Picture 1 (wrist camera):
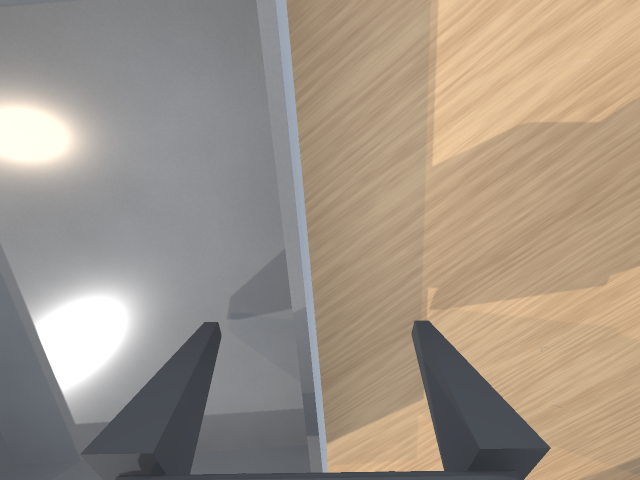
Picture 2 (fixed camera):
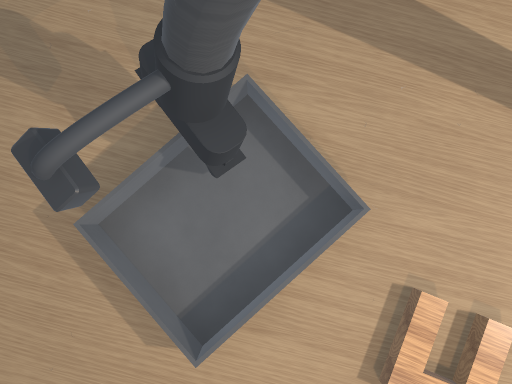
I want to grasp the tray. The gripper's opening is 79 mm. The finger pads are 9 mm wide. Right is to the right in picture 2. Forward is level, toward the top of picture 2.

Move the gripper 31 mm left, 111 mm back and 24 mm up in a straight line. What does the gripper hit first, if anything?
The tray
